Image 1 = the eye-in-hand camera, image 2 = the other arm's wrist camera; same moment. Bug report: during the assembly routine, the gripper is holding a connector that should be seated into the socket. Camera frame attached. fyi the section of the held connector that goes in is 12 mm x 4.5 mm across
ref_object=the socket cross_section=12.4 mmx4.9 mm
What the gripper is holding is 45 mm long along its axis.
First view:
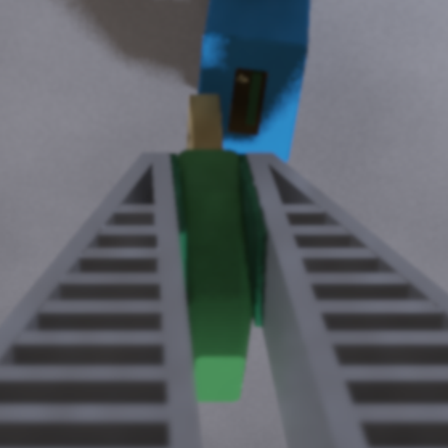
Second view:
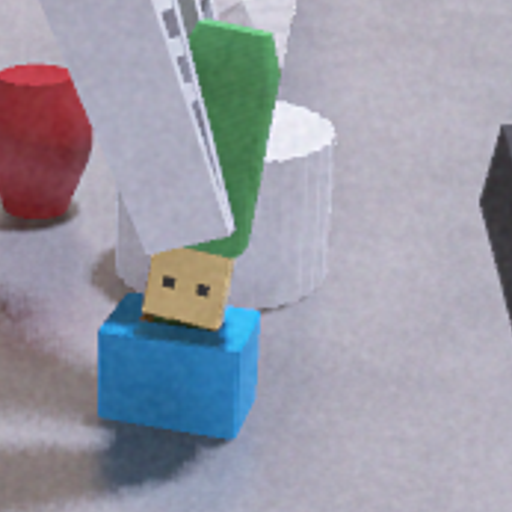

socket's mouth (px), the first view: (247, 102)
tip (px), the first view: (202, 122)
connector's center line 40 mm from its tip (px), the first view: (216, 346)
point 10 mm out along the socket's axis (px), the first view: (242, 144)
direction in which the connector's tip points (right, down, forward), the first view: [0.00, -0.76, 0.66]
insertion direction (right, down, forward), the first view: [0.14, -0.67, 0.73]
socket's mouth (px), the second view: (180, 319)
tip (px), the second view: (182, 317)
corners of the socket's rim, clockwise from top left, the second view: (147, 307), (222, 318), (215, 331), (138, 320)
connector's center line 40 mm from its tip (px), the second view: (229, 60)
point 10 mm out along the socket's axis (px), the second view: (182, 261)
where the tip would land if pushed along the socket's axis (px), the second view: (181, 338)
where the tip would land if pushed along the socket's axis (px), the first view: (204, 107)
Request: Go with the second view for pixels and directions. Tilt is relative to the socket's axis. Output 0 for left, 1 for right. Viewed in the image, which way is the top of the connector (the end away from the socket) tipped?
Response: 1
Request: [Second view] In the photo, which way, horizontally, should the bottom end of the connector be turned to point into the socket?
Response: Right
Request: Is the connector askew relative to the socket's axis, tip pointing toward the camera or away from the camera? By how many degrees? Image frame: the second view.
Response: toward, 7 degrees
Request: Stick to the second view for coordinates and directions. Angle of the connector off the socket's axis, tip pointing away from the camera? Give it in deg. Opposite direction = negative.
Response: -7
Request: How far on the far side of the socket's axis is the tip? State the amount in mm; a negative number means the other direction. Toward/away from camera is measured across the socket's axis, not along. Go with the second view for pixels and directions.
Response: -6.6
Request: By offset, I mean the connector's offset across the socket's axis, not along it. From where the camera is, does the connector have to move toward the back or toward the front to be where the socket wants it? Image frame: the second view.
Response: back
